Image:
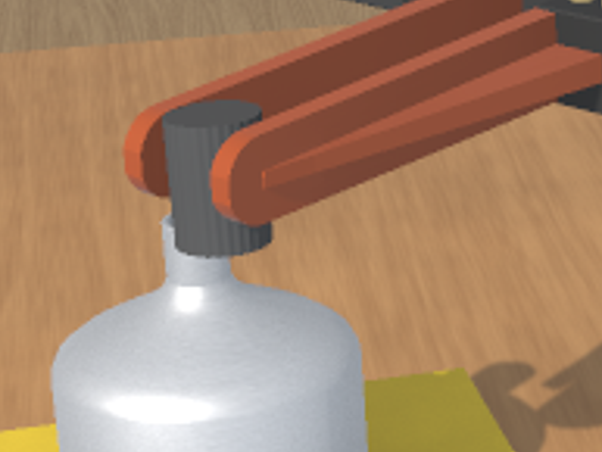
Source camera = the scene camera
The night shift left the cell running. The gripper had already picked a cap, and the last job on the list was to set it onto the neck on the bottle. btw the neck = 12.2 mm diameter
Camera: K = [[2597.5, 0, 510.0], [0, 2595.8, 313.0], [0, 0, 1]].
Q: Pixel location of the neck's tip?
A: (193, 218)
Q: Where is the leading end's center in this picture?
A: (224, 241)
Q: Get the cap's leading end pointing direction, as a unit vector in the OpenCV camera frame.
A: [0.05, 0.94, 0.35]
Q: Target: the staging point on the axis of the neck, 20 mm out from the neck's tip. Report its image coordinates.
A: (184, 117)
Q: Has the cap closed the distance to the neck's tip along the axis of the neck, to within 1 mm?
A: No
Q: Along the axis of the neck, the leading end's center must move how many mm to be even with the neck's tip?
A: 6 mm
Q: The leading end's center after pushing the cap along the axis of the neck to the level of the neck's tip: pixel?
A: (227, 275)
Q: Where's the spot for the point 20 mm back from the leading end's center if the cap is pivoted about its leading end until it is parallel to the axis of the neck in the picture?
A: (215, 134)
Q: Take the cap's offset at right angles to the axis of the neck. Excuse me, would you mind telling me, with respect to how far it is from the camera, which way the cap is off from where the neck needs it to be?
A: Too near the camera
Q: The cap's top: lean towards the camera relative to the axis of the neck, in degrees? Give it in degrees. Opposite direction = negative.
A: -3
